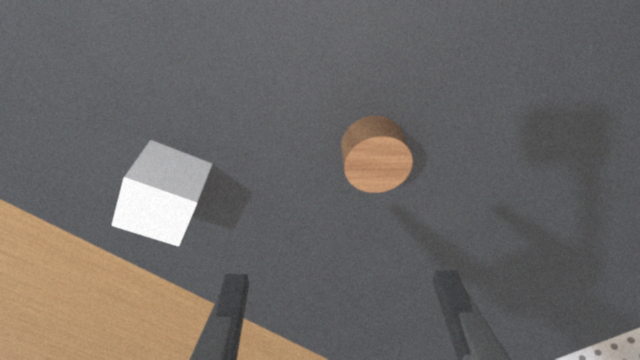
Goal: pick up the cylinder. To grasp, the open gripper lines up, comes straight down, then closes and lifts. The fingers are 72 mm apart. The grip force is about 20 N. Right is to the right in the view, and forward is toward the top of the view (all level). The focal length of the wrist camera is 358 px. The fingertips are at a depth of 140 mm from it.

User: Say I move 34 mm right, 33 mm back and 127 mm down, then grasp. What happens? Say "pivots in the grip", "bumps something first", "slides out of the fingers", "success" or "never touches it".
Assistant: success

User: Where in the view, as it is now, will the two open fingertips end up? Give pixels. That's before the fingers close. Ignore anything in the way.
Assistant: (325, 164) and (423, 163)
